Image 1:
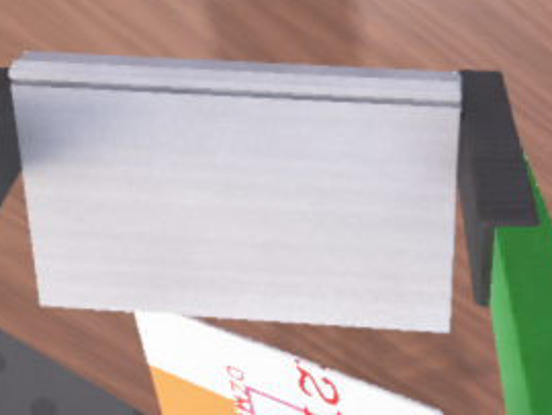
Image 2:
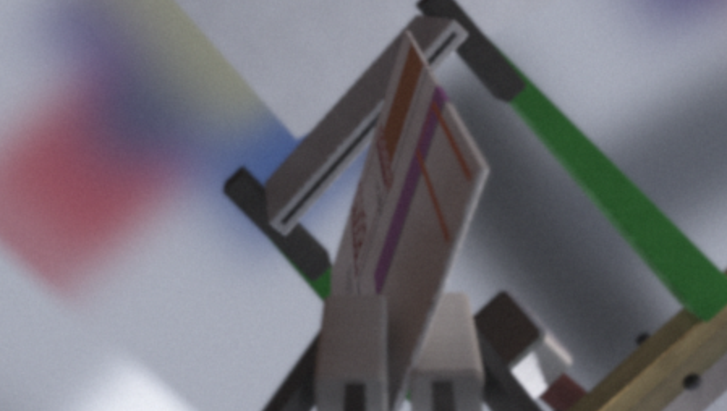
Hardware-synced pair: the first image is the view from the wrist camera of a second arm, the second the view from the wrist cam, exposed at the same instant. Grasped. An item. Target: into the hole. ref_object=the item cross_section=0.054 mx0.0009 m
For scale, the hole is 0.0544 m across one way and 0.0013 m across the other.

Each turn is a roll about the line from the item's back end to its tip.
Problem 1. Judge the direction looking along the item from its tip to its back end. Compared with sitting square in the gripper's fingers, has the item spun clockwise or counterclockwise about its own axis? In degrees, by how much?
counterclockwise, 19 deg
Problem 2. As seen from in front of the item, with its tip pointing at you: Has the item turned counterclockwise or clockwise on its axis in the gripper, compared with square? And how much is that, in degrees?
counterclockwise, 19 deg
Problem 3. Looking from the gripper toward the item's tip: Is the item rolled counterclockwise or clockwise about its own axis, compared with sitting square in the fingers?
clockwise
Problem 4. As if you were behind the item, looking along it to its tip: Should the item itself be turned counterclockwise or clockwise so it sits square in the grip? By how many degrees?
counterclockwise, 19 deg
